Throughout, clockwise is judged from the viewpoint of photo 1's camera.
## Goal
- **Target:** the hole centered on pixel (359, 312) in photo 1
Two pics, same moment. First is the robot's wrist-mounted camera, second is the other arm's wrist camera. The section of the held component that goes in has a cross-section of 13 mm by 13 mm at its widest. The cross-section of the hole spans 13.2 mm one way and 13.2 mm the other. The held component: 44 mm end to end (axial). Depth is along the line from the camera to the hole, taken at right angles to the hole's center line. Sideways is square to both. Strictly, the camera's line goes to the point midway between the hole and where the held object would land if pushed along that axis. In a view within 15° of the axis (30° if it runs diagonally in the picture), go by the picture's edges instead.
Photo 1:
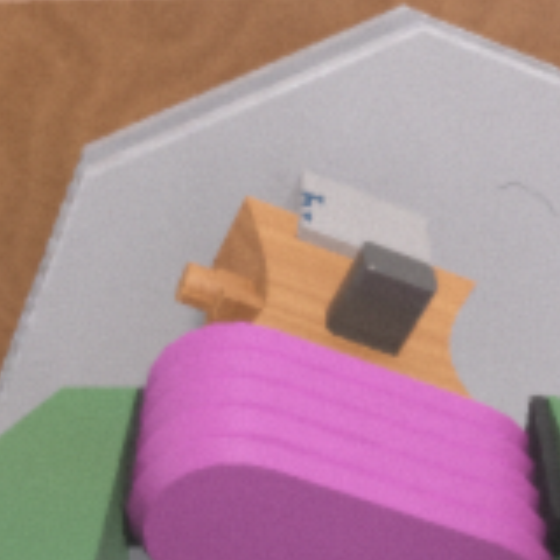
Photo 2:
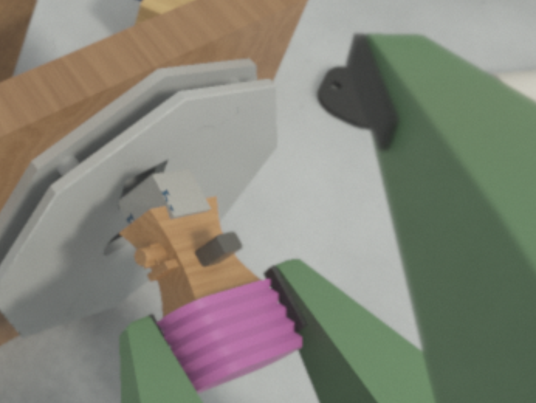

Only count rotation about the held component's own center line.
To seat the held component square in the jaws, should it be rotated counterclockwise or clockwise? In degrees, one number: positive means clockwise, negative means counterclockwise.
-23
